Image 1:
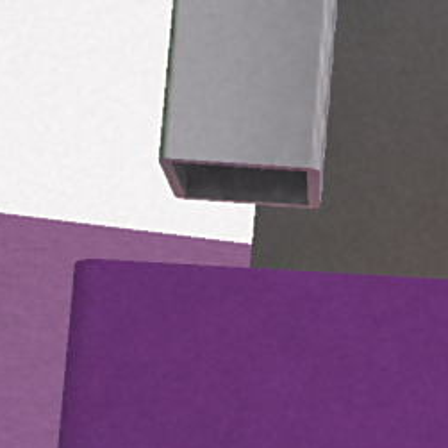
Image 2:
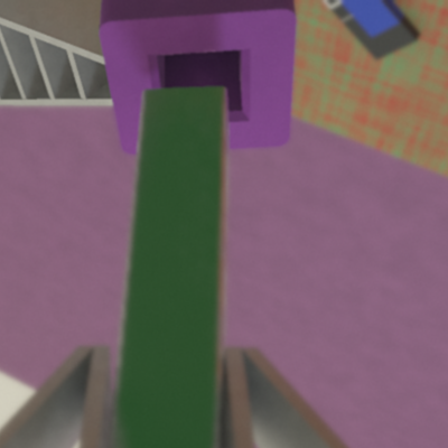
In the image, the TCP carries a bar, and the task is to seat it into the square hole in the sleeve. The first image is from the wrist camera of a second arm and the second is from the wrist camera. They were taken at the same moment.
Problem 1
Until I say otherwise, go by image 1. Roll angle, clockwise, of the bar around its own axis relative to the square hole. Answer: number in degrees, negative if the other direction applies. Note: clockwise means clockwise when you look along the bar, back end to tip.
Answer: -0.5
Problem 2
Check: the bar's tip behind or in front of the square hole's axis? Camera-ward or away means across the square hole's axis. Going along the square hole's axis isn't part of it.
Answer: In front
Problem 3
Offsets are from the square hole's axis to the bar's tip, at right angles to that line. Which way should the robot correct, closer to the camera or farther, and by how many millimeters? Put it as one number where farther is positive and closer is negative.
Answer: +1 mm
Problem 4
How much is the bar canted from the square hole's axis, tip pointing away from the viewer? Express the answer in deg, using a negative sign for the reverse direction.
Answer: 2.9
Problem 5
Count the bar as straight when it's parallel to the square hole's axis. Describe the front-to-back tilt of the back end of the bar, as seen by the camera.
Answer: Leaning toward the camera
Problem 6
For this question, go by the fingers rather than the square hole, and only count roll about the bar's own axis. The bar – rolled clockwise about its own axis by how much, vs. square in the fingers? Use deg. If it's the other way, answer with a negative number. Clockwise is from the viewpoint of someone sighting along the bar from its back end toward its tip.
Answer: -5.6
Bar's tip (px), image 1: (243, 184)
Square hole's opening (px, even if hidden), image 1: (284, 314)
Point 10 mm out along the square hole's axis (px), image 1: (295, 165)
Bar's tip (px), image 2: (187, 117)
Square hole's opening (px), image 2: (201, 89)
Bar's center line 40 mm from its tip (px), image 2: (169, 429)
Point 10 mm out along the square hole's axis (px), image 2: (202, 147)
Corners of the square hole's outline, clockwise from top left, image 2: (156, 60), (241, 55), (242, 116), (163, 120)
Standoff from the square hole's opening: 0.008 m
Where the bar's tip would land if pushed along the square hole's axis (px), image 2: (186, 71)
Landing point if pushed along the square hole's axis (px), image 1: (233, 305)
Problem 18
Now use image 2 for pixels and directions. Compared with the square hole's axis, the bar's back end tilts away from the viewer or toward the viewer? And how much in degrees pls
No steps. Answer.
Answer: Away, 0.9°
